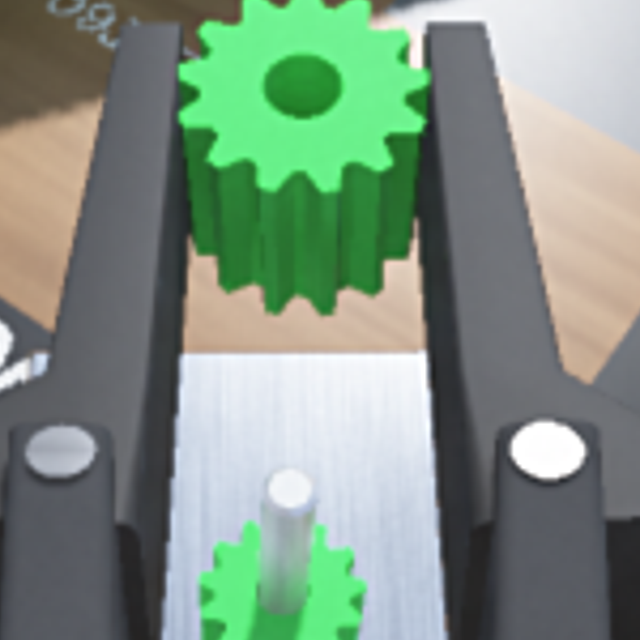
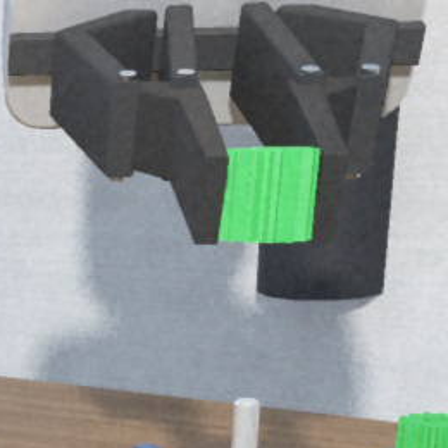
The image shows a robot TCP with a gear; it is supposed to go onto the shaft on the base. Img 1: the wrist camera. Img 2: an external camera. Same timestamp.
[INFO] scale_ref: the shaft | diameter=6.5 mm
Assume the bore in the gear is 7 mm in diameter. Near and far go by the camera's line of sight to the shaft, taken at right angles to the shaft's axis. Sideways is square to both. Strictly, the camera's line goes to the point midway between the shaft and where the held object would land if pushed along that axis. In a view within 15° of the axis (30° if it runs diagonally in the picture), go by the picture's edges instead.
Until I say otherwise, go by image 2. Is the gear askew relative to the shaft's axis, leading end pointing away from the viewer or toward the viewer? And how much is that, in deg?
toward, 3°
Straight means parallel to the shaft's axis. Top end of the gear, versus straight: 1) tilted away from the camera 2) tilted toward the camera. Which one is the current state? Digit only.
1
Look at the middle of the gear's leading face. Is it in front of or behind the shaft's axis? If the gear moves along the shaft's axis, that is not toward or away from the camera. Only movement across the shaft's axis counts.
in front
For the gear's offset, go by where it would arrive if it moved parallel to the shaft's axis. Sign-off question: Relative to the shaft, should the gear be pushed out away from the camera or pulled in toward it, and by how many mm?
Out away from the camera, 8.1 mm
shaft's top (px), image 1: [290, 488]
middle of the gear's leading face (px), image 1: [303, 218]
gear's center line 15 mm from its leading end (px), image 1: [302, 130]
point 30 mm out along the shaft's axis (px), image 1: [299, 358]
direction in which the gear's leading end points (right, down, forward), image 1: [0.01, 0.56, 0.83]
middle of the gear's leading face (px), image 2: [263, 239]
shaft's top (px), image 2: [246, 399]
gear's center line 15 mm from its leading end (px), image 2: [268, 177]
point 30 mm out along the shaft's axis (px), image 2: [253, 285]
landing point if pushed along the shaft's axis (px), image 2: [252, 407]
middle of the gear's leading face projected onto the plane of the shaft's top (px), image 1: [289, 425]
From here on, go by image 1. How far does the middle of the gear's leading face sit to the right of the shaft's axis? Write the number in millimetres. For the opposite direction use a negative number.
-0.6
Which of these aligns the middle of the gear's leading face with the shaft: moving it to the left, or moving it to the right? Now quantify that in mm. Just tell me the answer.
right, 0.6 mm
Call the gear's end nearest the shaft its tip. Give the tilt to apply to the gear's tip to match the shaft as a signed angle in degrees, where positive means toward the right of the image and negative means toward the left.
-2°
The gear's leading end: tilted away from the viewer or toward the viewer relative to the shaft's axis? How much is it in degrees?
away, 3°
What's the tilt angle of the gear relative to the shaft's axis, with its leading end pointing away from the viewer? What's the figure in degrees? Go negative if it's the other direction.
3
